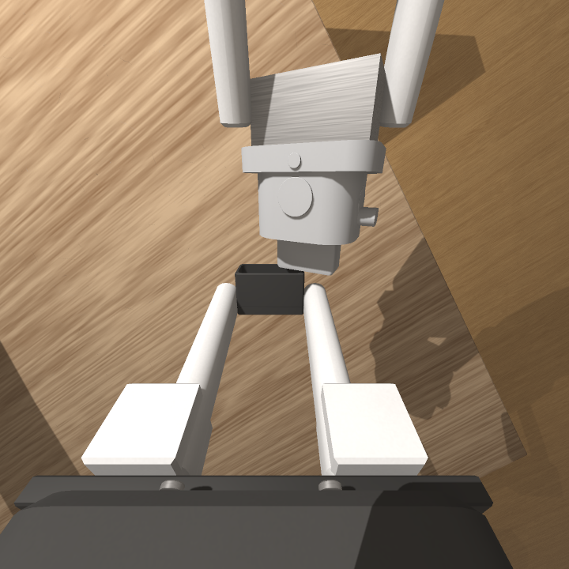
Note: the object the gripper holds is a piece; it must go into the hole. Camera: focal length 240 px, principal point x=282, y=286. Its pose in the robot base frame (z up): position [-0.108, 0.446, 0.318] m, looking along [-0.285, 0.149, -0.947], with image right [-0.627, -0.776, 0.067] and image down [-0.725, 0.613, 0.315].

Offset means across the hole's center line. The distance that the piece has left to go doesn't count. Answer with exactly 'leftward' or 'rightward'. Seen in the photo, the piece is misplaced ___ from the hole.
rightward
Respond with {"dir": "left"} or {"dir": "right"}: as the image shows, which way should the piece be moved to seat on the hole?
{"dir": "left"}
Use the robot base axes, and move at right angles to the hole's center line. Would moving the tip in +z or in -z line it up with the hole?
-z
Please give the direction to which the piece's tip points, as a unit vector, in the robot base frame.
[-0.78, 0.62, -0.09]
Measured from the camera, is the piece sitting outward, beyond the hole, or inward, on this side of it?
Inward
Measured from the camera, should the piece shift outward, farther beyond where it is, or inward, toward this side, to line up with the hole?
Outward
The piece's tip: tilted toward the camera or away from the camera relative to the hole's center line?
Away
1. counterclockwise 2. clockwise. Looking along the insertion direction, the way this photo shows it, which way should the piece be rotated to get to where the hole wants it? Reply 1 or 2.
1
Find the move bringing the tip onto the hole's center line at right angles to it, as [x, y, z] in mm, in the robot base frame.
[12.4, 15.1, -5.1]
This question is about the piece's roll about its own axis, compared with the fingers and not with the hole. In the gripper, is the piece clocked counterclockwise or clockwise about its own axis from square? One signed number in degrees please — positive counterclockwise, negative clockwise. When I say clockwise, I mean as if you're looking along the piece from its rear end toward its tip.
-26.2
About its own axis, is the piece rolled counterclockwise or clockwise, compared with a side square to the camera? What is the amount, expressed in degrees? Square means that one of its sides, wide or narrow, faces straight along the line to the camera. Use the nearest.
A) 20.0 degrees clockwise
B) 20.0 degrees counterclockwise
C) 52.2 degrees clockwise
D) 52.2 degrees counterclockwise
A
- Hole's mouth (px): x=270, y=268
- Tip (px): x=307, y=267
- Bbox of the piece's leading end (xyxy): [277, 260, 337, 275]
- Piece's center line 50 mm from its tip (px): x=312, y=161
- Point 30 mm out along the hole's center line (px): x=269, y=211
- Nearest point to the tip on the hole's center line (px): x=270, y=265
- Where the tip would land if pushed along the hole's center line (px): x=307, y=270
